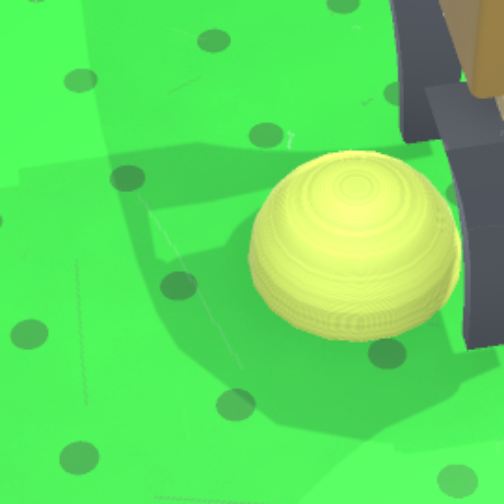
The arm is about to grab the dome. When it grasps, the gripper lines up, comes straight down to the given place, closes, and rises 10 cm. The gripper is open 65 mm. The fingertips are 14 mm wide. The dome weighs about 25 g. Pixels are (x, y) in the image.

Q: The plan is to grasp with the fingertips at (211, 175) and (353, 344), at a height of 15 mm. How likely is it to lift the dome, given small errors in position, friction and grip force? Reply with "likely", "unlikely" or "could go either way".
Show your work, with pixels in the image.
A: Way in: clear.
The fingers overlap it by 7 mm from their tips.
They meet a corner or a slope.
That's too steep for friction to hold.
Answer: unlikely
